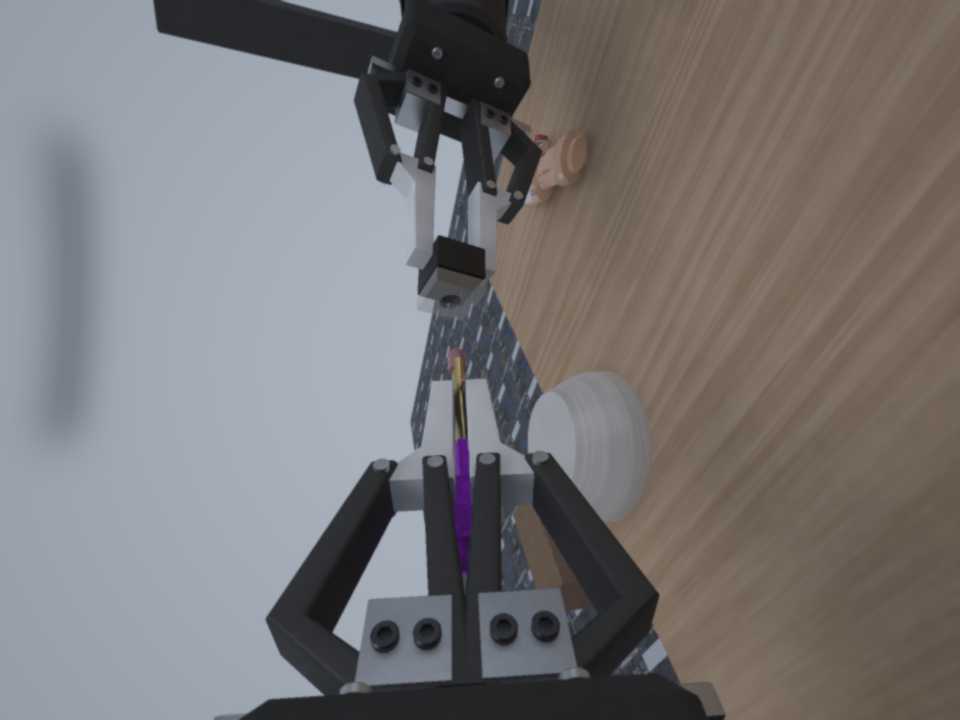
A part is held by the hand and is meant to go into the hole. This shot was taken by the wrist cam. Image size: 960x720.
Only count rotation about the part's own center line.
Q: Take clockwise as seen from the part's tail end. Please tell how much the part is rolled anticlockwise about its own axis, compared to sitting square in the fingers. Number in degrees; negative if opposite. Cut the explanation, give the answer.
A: -8.5

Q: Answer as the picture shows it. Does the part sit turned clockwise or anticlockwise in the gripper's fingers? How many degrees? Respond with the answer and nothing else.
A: Clockwise, 8.5°
